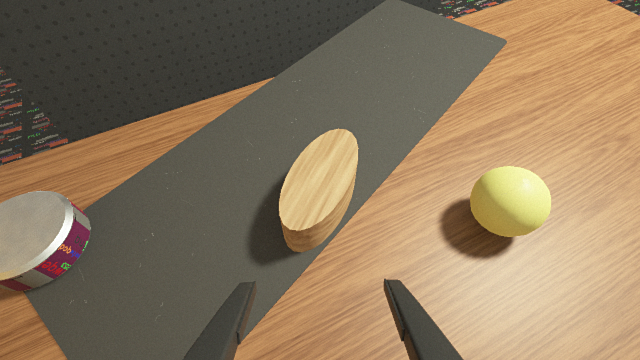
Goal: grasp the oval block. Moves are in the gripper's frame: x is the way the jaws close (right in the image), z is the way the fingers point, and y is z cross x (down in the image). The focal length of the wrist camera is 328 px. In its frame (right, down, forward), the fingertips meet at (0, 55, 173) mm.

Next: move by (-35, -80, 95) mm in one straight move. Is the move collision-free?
Yes.

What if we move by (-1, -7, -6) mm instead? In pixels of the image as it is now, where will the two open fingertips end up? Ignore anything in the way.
(251, 280) and (383, 278)

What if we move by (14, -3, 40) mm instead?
(288, 247) and (392, 245)

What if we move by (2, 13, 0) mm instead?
(261, 308) and (386, 305)

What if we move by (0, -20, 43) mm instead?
(266, 221) and (371, 219)

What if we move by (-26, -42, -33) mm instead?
(169, 240) and (339, 237)

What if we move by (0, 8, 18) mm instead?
(262, 281) and (377, 279)

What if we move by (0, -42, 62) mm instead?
(268, 179) and (367, 177)
